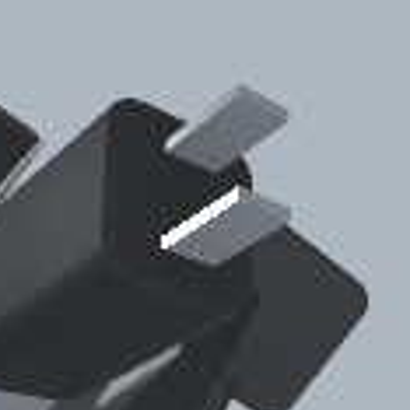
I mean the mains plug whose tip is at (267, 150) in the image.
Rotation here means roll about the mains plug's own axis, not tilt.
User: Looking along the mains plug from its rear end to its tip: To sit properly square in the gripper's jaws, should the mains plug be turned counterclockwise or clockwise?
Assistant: counterclockwise
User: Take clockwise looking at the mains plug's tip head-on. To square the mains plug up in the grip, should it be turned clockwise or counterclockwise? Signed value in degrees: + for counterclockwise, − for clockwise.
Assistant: -25
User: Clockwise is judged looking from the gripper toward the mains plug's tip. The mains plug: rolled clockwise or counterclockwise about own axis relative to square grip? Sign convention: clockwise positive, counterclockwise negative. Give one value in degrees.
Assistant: 25
